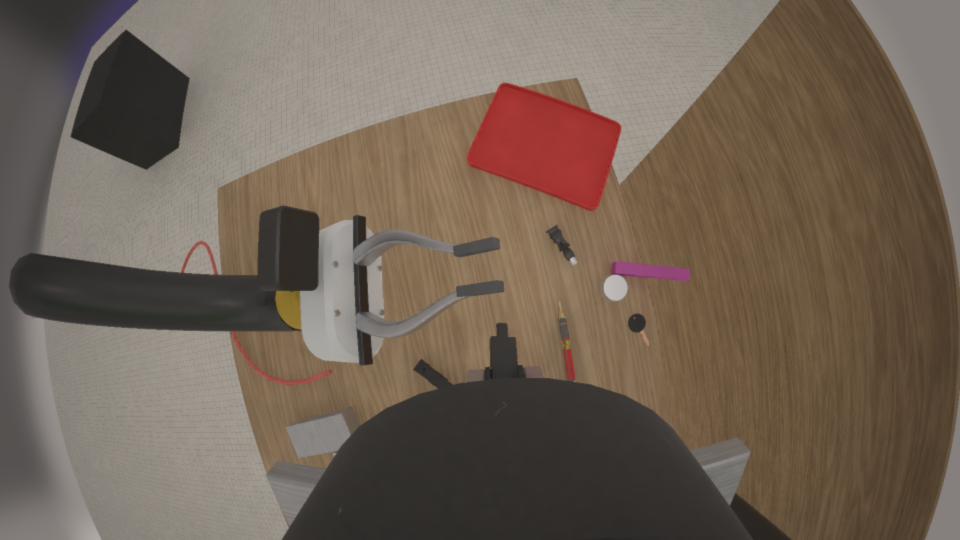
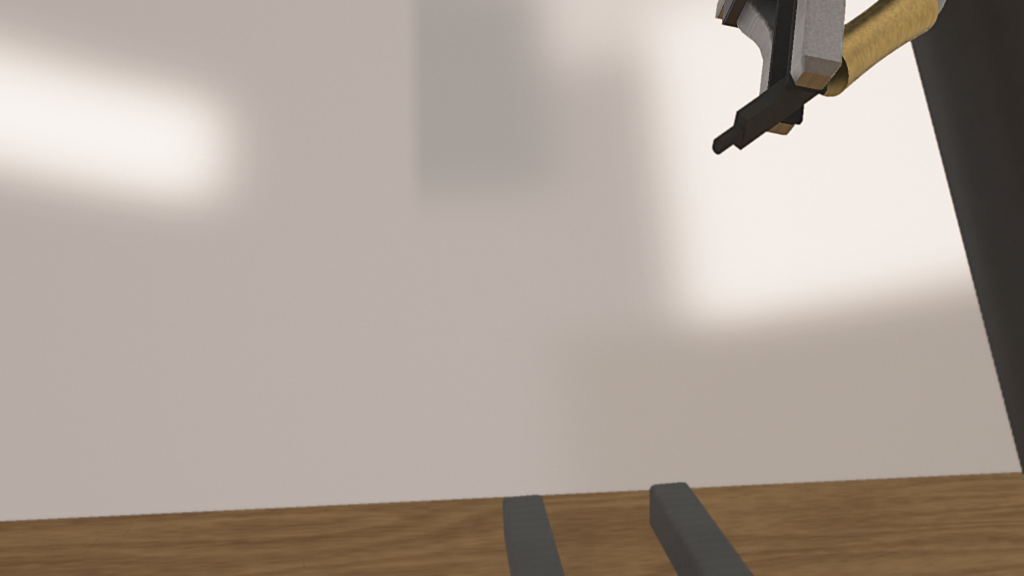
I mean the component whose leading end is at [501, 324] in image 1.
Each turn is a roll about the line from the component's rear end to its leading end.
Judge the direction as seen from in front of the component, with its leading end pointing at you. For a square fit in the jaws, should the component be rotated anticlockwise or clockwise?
Clockwise

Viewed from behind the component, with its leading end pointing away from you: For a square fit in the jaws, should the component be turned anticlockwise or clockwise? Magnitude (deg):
Anticlockwise, 14°

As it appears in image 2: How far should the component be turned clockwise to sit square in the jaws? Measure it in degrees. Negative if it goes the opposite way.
14
